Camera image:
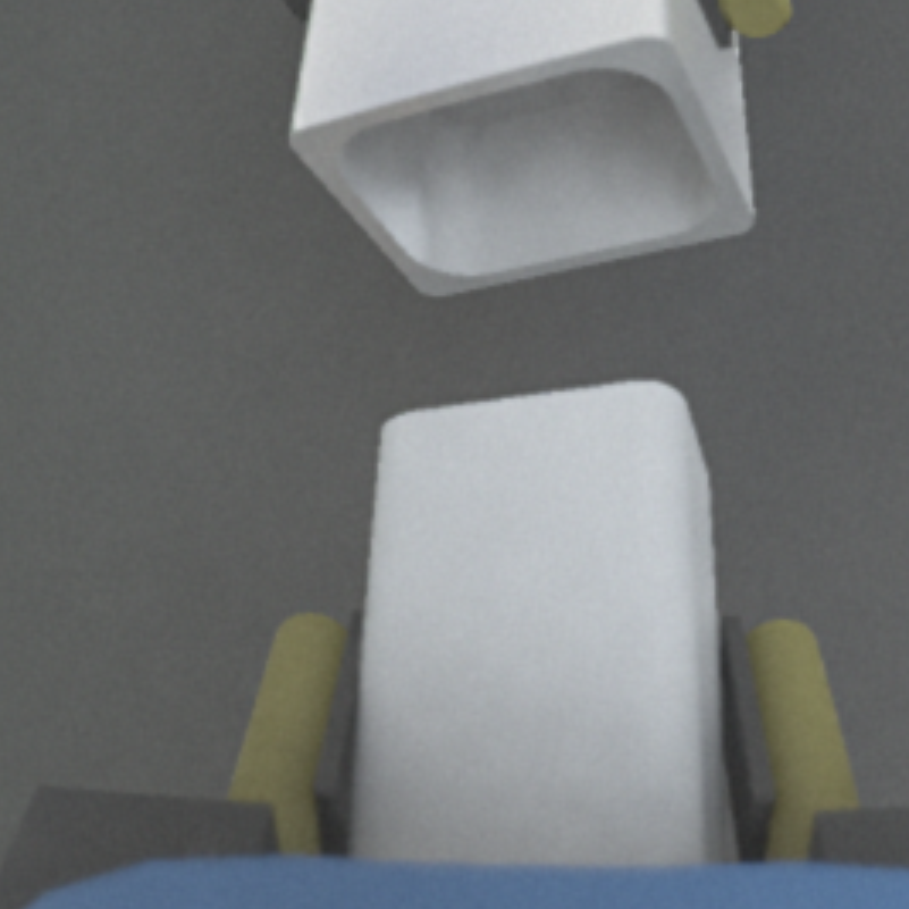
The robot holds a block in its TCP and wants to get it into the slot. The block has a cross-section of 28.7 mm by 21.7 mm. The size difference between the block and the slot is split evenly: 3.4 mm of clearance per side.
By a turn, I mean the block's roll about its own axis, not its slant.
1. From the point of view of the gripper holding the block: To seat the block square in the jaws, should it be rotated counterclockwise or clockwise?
clockwise

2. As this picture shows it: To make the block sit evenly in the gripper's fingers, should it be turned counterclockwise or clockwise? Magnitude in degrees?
15° clockwise

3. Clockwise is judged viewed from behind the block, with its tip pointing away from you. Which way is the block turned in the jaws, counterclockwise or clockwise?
counterclockwise

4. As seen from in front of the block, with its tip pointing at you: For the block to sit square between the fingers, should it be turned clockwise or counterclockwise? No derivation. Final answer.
counterclockwise
